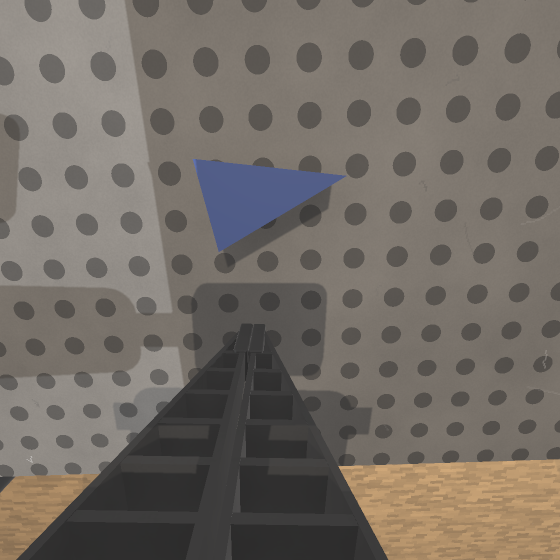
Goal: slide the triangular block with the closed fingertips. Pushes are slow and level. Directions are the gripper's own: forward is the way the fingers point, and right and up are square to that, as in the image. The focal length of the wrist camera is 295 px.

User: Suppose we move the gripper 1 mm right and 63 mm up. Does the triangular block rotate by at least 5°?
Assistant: Yes

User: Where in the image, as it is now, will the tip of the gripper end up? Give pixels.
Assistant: (254, 187)
